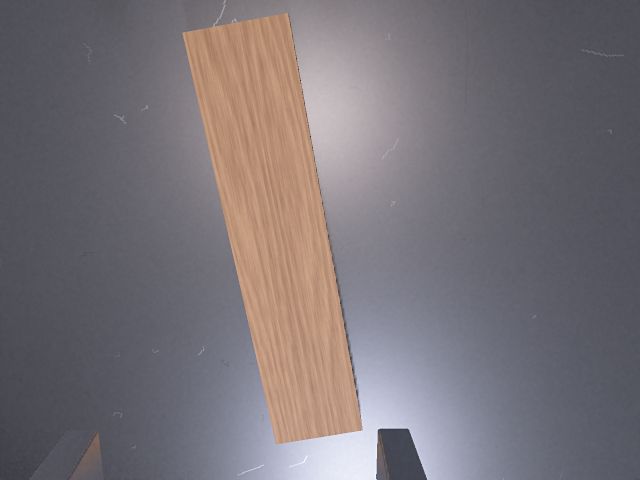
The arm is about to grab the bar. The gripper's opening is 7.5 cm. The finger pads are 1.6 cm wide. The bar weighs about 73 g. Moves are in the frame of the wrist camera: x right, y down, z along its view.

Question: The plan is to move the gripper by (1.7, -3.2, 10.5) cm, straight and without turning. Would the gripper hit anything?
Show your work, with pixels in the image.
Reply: Path of the gripper's tip: (239, 455) to (309, 298)
Height above the table: 13.0 cm to 2.0 cm
Nothing is in the way.
Answer: No

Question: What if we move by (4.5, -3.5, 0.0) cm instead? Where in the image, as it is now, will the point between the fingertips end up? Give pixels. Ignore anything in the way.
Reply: (404, 328)

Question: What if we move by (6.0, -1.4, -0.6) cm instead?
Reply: (466, 409)

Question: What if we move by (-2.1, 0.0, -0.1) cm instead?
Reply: (159, 457)

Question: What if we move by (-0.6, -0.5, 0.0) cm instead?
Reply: (216, 439)
